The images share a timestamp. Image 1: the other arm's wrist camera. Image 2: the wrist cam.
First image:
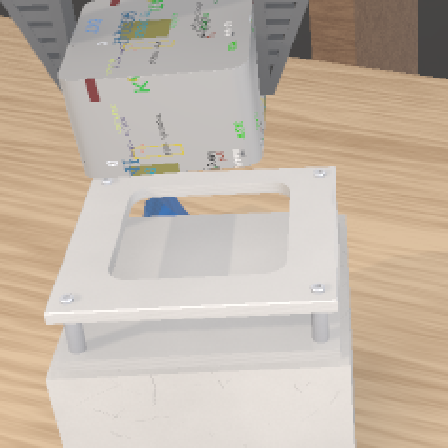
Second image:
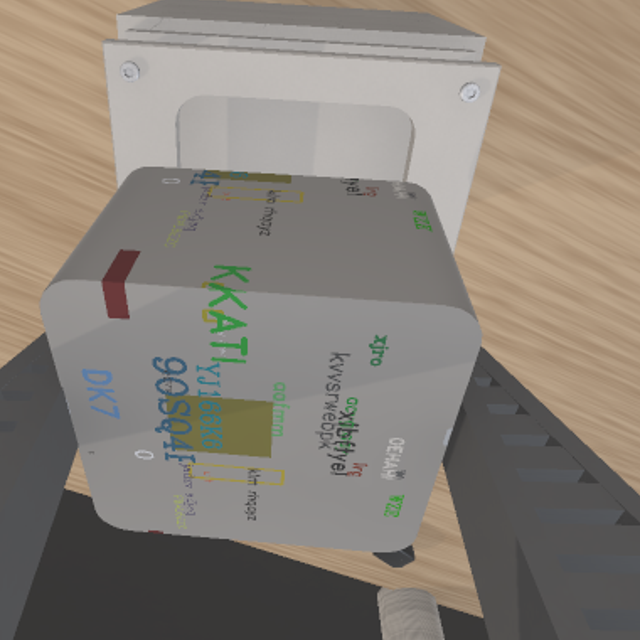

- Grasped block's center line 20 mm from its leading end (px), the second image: (262, 383)
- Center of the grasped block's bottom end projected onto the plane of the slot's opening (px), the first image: (195, 229)
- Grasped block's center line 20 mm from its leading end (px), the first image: (168, 65)

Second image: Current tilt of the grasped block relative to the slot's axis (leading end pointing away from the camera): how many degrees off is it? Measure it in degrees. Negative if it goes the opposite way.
-3.8

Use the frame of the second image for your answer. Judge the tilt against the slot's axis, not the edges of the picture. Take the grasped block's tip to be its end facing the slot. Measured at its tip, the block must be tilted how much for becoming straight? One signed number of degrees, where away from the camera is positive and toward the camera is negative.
+3.8°
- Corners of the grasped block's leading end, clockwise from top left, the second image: (118, 164), (440, 183), (389, 405), (150, 387)
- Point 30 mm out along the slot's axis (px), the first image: (192, 143)

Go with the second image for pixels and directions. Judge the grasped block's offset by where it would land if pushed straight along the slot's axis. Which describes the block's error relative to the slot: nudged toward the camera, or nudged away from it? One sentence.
It's nudged away from the camera.

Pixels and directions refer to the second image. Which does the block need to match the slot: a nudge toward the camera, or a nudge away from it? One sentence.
It needs a nudge toward the camera.

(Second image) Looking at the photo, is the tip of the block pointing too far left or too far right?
It's pointing too far right.
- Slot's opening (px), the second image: (289, 213)
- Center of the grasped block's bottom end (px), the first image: (180, 125)
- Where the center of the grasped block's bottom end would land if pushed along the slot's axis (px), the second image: (277, 215)
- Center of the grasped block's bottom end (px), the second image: (272, 301)
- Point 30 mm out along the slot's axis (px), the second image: (288, 279)
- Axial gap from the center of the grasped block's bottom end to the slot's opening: 36.4 mm
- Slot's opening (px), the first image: (204, 227)
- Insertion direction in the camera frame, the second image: [0.03, -0.51, 0.86]
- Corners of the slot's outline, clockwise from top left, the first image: (132, 187), (291, 181), (285, 273), (104, 280)

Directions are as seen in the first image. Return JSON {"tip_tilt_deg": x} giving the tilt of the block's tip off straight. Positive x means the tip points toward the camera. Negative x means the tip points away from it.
{"tip_tilt_deg": -3.4}

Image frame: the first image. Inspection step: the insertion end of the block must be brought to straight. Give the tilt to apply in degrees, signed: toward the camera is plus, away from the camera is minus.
3.4°

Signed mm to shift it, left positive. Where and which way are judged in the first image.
-2.8 mm

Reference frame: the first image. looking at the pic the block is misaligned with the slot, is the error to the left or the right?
to the left
